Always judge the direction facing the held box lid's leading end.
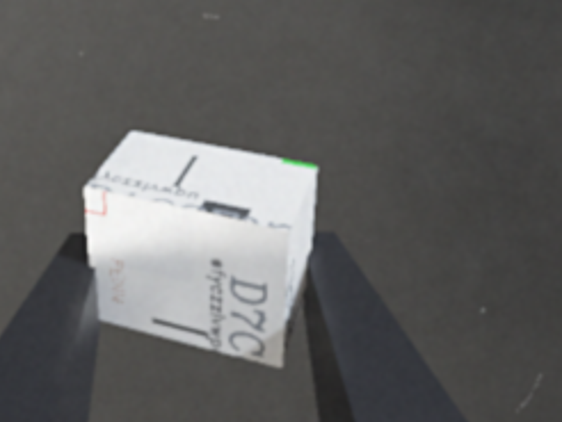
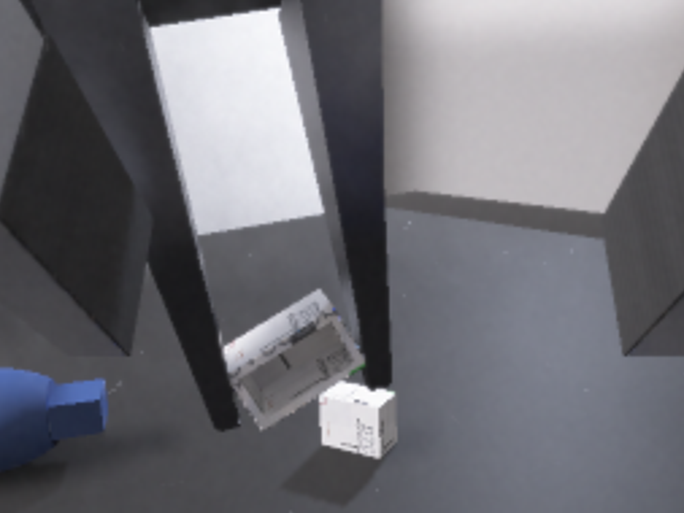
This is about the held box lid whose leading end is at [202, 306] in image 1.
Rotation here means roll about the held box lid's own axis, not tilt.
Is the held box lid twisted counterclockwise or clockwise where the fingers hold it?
Counterclockwise
